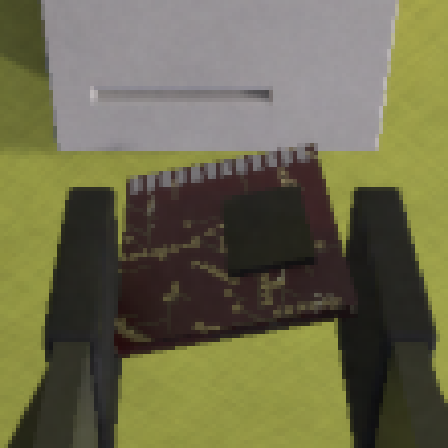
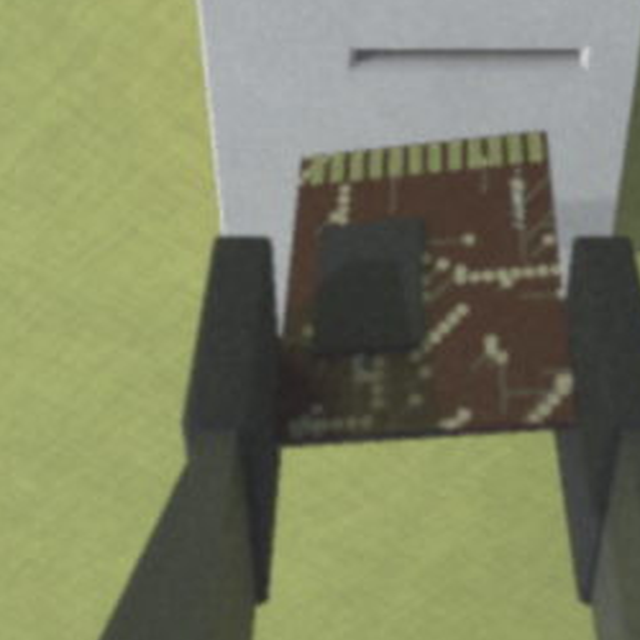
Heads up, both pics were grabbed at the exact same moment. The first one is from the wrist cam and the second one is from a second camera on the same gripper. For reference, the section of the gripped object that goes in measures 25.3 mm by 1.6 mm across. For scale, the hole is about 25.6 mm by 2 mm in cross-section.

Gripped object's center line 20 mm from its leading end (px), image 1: (230, 264)
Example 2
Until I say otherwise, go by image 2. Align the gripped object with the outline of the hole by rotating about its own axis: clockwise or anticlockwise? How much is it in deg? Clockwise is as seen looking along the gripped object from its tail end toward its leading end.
Clockwise, 11°
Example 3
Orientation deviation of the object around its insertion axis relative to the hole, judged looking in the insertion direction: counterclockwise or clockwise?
counterclockwise
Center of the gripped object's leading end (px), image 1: (221, 164)
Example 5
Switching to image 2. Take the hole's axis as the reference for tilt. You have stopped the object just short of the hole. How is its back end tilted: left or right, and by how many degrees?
Left, 3°
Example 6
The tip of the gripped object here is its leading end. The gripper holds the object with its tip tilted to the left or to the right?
The tip is tilted to the right.
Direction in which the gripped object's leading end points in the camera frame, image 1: [-0.03, -0.39, 0.92]
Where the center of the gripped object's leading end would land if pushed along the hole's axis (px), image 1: (219, 94)
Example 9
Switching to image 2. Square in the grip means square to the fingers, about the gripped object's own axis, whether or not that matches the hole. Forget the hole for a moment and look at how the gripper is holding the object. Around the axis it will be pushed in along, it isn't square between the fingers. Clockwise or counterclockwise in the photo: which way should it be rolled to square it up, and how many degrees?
clockwise, 11 degrees
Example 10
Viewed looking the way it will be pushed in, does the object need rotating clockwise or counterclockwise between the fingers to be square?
clockwise
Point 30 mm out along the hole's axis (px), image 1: (176, 255)
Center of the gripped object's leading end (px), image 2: (422, 146)
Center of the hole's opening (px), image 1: (181, 96)
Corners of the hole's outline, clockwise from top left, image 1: (94, 91), (269, 91), (268, 101), (95, 101)
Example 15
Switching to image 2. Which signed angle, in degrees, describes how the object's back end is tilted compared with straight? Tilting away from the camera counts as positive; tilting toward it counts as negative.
+10°
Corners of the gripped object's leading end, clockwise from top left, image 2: (300, 154), (546, 128), (548, 138), (304, 164)
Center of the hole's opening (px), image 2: (469, 58)
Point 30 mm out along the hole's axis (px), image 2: (490, 253)
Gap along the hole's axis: 14.8 mm
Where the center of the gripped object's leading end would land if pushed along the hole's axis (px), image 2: (419, 61)
